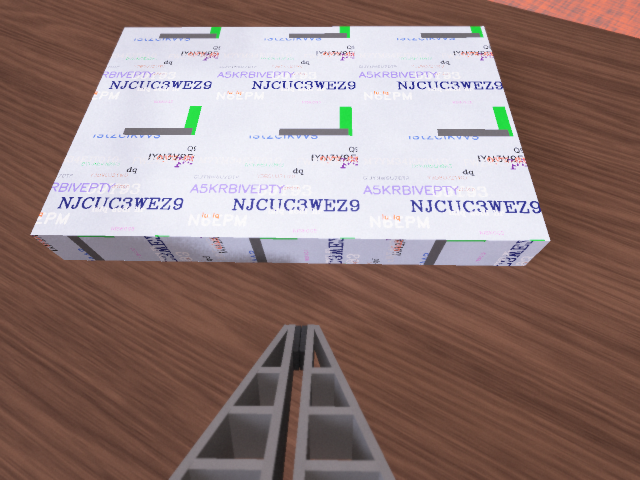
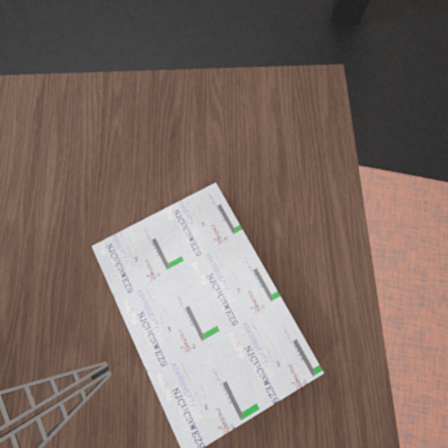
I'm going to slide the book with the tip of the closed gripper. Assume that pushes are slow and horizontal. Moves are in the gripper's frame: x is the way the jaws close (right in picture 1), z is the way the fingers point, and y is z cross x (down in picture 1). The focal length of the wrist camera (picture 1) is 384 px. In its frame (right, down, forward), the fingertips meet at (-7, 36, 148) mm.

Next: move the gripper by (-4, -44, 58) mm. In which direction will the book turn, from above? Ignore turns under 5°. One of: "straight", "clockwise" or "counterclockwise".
straight

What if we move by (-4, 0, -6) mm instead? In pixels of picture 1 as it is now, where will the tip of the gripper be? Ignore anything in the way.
(289, 343)
